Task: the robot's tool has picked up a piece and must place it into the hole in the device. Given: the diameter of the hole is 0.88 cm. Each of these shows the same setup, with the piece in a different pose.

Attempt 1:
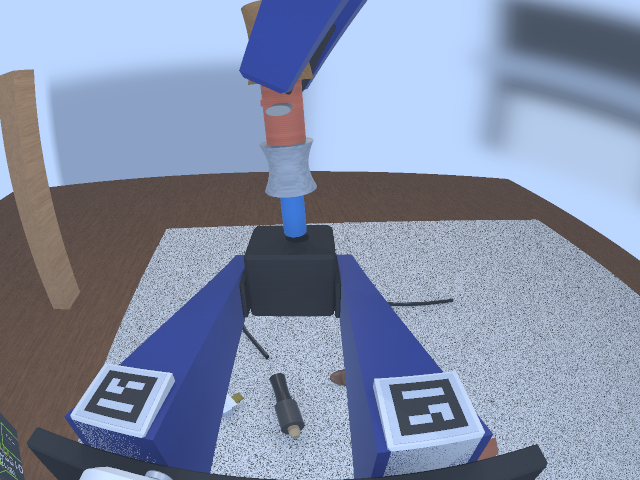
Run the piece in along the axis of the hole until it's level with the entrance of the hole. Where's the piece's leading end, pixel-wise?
(295, 239)

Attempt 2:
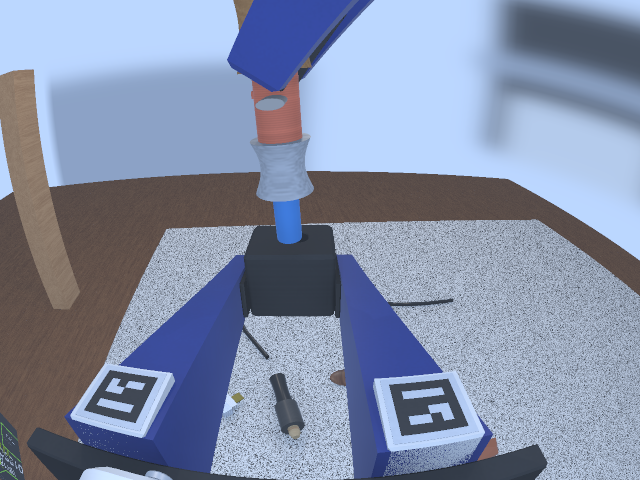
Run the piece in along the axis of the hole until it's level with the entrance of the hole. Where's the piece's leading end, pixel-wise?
(290, 253)

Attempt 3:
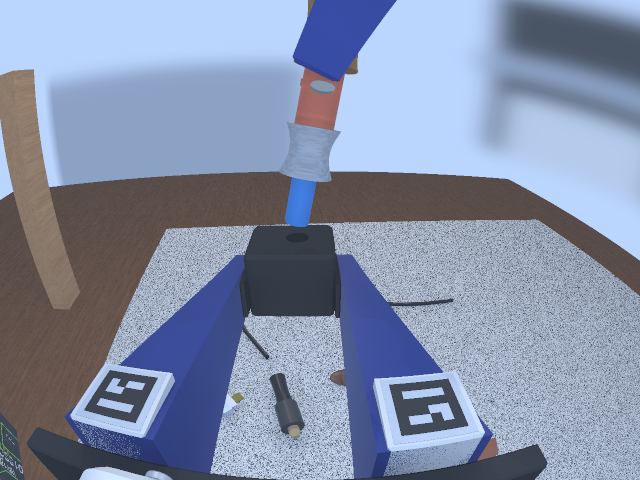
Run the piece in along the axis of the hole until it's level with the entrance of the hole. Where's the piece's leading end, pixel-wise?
(297, 244)

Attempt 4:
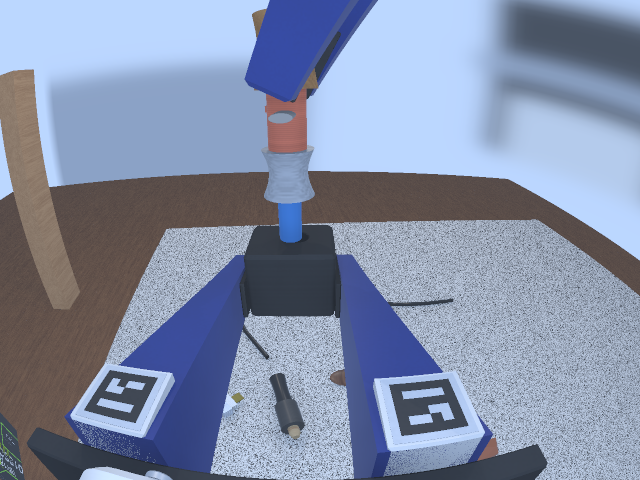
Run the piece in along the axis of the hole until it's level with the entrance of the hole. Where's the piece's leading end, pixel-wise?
(291, 238)

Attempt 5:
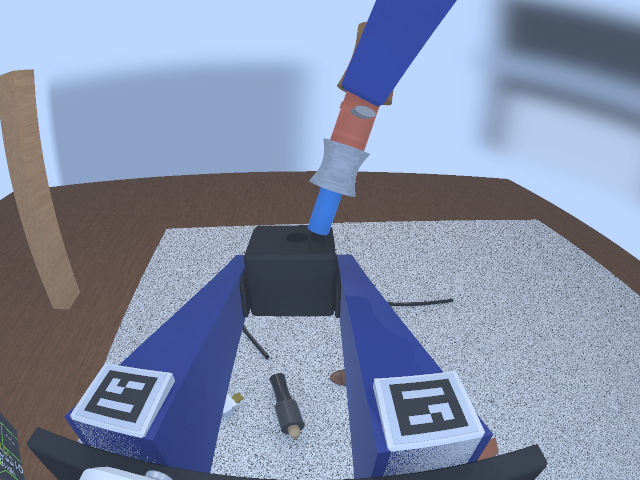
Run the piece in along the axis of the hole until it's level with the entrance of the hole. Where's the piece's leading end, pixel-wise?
(317, 234)

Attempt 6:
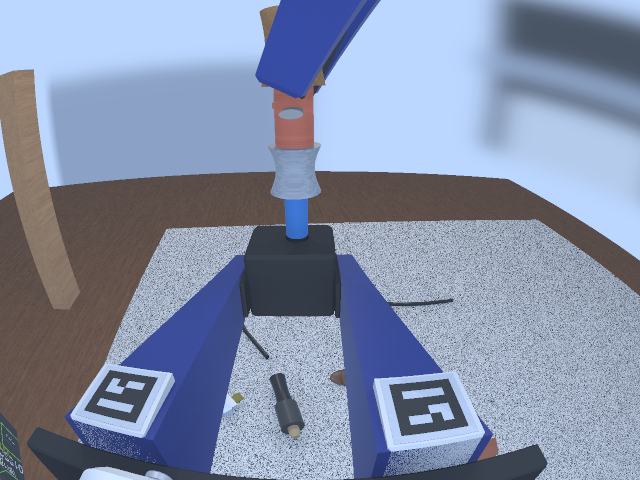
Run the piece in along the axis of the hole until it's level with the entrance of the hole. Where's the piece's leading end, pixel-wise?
(297, 236)

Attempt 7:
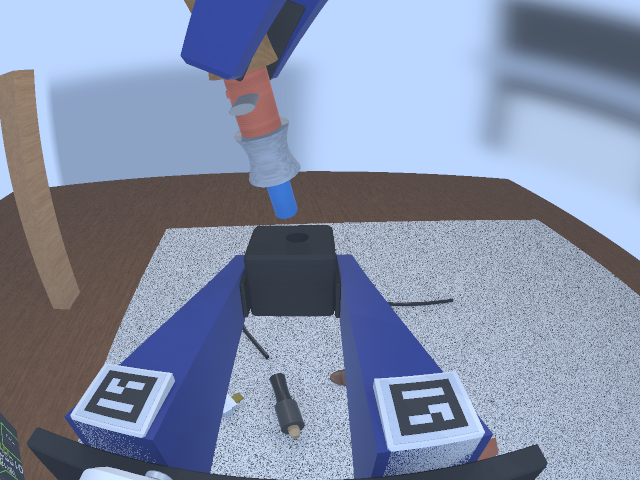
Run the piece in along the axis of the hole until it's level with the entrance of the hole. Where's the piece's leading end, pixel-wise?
(287, 236)

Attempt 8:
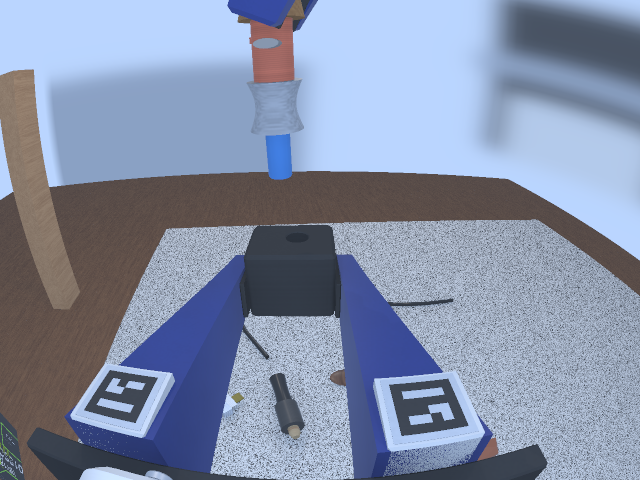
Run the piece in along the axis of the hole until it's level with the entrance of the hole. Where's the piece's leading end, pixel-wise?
(283, 234)
